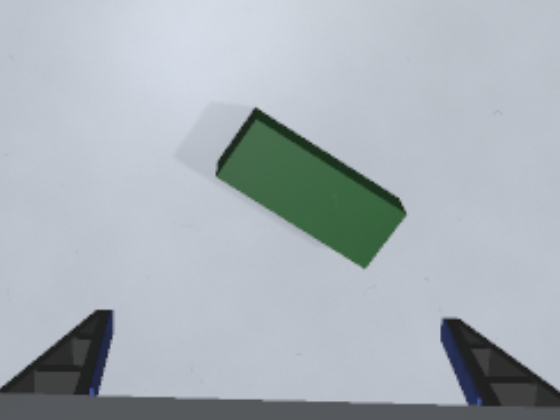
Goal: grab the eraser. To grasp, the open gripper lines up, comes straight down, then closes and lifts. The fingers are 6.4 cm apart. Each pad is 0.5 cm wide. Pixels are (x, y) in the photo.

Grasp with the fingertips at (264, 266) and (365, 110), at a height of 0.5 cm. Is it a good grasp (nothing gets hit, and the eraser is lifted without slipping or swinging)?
Yes
